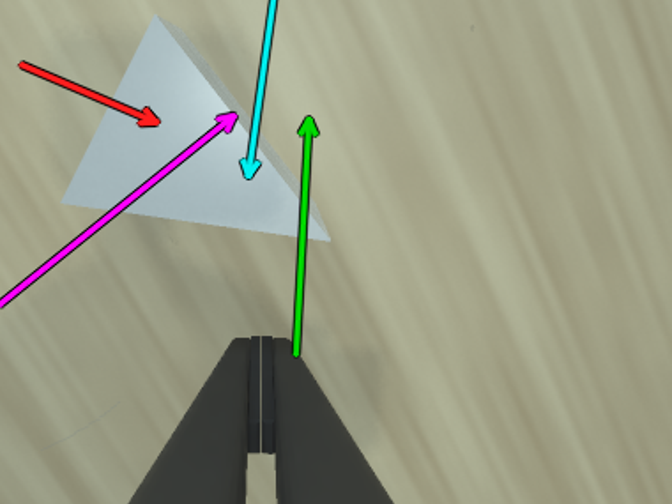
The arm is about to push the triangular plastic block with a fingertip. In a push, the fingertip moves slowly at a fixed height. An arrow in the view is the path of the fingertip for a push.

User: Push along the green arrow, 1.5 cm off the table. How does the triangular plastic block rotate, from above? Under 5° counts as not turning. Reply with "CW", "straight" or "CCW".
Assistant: CCW
